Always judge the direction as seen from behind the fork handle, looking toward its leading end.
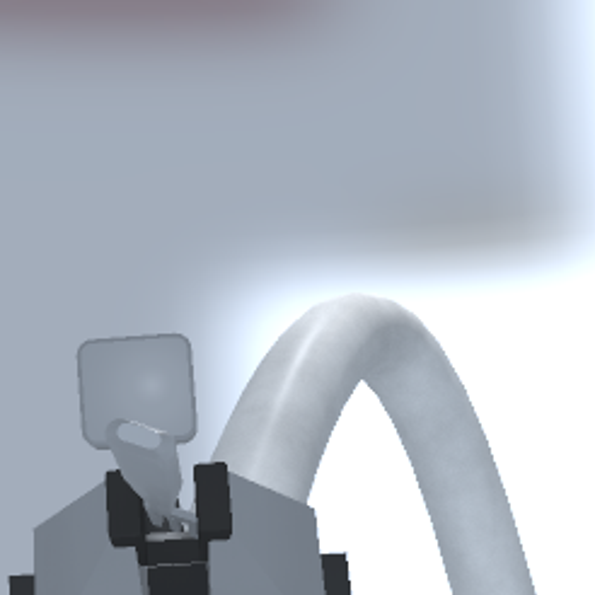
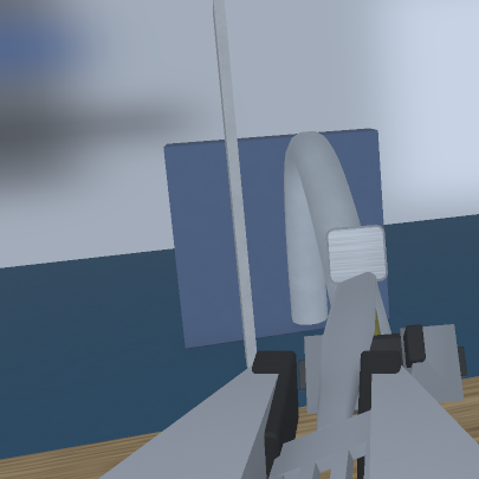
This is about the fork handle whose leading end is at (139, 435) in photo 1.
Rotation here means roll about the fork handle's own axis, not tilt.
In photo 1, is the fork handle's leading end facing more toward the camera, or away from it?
Toward
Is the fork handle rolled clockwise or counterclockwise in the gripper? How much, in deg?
Counterclockwise, 22°
